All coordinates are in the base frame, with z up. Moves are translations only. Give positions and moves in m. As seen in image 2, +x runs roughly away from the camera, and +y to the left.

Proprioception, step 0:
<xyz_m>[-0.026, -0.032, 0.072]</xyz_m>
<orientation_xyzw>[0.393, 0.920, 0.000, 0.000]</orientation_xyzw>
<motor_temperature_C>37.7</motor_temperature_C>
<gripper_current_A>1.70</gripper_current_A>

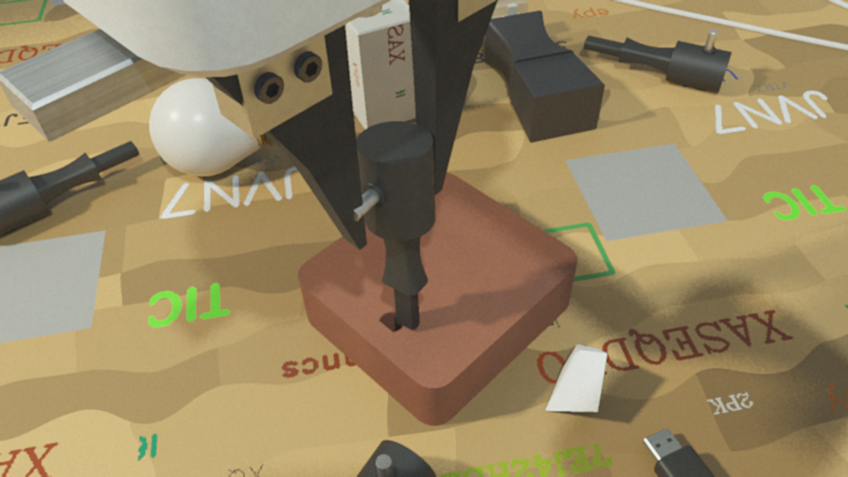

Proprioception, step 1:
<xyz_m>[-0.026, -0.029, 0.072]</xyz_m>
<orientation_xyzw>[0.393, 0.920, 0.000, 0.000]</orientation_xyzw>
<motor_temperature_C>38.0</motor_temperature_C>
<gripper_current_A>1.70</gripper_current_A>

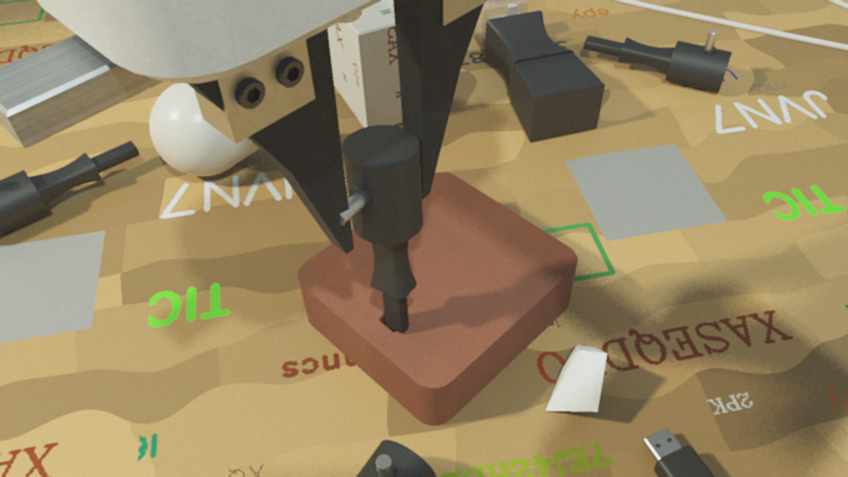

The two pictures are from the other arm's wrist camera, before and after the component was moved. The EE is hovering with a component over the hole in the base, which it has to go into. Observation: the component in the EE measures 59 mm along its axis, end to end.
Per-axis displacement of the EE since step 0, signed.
[0.000, 0.003, 0.000]
